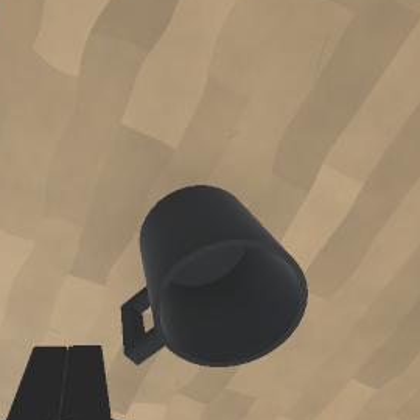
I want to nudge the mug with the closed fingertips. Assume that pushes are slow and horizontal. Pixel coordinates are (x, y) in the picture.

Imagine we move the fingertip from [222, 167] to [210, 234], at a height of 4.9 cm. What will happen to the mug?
It slides along with almost no turn.
